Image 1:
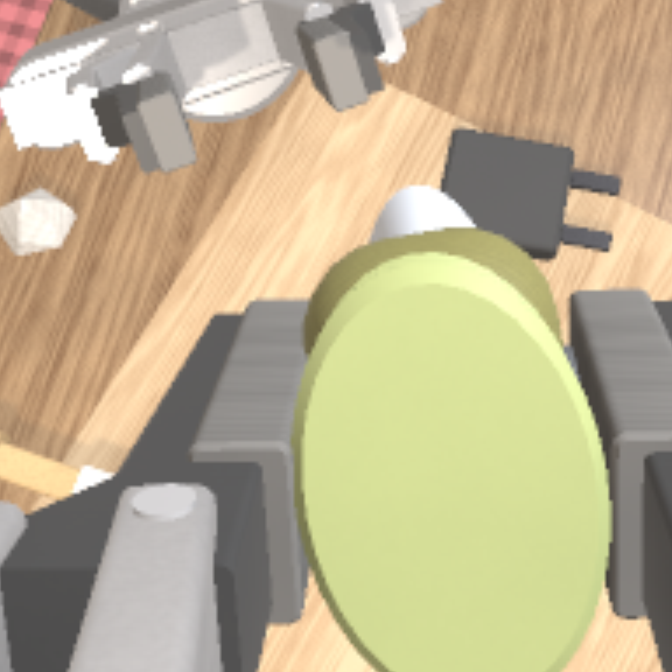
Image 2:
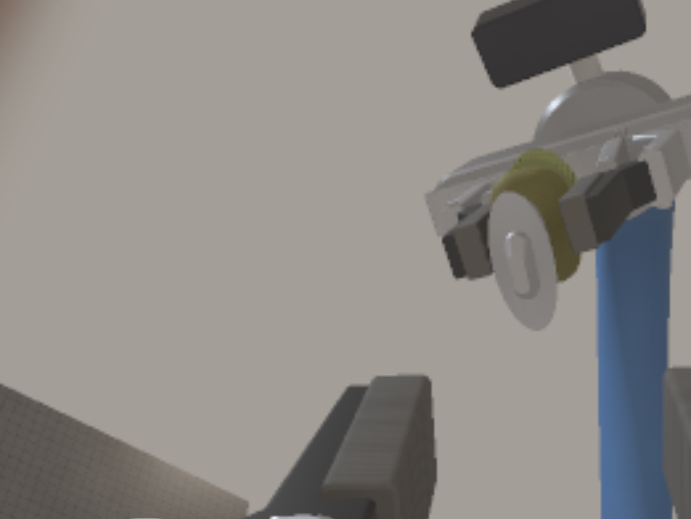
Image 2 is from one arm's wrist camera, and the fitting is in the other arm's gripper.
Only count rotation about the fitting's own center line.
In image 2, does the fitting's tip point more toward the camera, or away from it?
toward

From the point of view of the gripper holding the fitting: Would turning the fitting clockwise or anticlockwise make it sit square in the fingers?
clockwise
